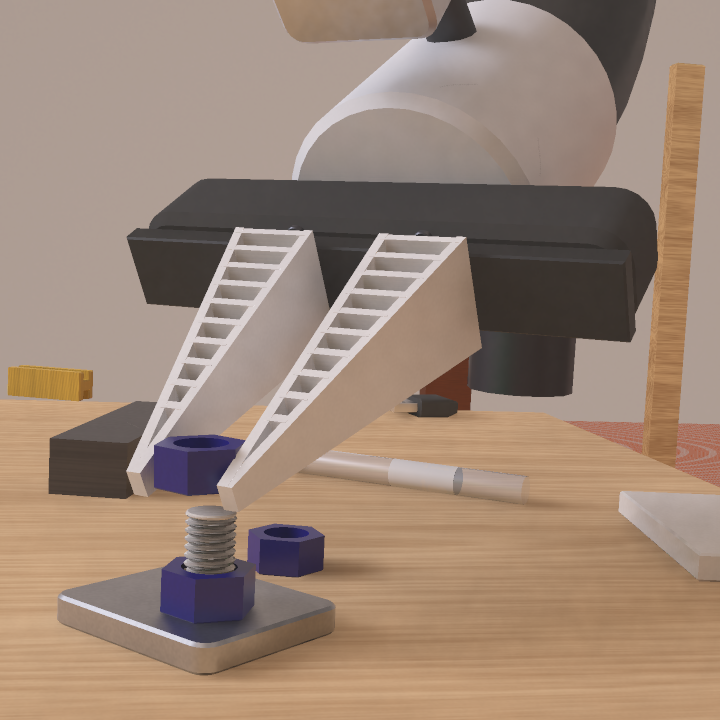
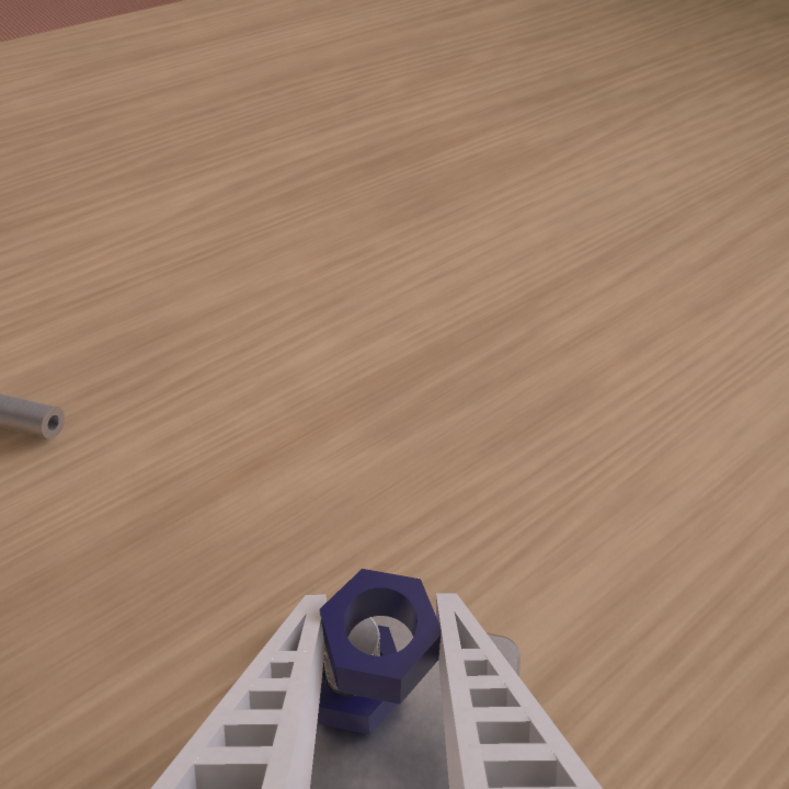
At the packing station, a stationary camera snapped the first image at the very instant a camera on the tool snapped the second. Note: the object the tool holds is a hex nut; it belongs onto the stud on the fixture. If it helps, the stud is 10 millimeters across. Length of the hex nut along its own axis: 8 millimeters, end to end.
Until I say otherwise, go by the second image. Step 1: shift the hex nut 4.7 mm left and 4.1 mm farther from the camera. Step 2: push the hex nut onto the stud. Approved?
Yes. It's already straight, so go ahead.
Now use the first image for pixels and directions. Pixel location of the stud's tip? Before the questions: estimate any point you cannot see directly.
(211, 510)
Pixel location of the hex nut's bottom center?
(200, 485)
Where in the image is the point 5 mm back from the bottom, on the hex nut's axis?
(201, 460)
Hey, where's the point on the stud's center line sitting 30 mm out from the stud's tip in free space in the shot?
(217, 354)
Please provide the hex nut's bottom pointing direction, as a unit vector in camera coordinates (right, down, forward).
[-0.02, 0.99, 0.12]
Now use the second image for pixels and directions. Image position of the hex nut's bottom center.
(380, 648)
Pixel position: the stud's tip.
(349, 636)
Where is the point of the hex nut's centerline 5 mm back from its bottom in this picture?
(380, 632)
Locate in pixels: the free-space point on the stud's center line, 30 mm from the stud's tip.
(338, 533)
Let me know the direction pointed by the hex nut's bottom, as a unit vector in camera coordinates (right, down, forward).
[-0.01, 0.72, 0.70]
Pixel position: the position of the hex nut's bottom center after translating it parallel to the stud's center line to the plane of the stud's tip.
(381, 658)
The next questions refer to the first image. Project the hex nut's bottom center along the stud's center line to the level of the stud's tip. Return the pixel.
(200, 503)
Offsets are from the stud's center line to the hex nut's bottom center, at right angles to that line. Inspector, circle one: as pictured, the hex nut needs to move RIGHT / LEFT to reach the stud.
Right
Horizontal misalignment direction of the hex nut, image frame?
left
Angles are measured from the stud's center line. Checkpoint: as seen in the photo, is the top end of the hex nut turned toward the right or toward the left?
left
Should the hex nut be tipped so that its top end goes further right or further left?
right
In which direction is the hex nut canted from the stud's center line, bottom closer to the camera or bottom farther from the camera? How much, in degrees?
1° farther
